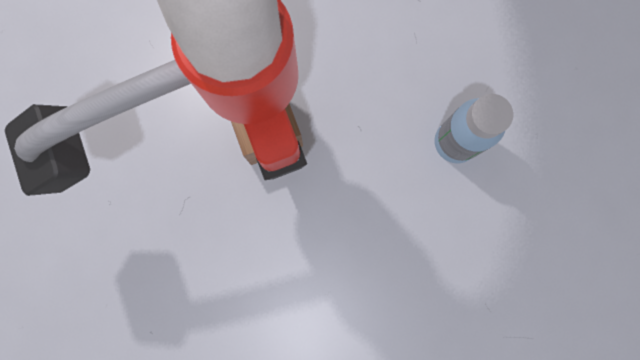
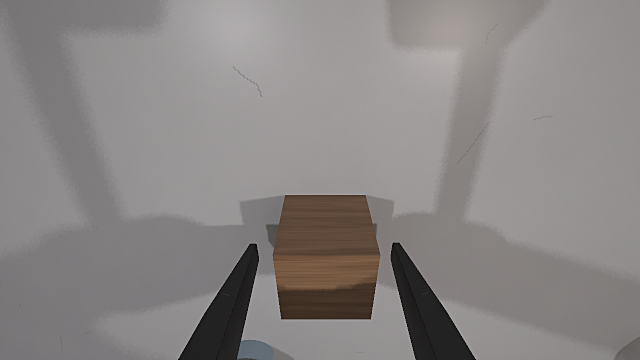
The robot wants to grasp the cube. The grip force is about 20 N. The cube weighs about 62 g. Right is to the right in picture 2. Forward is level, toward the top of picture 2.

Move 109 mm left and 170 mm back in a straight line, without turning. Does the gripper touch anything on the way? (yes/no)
yes
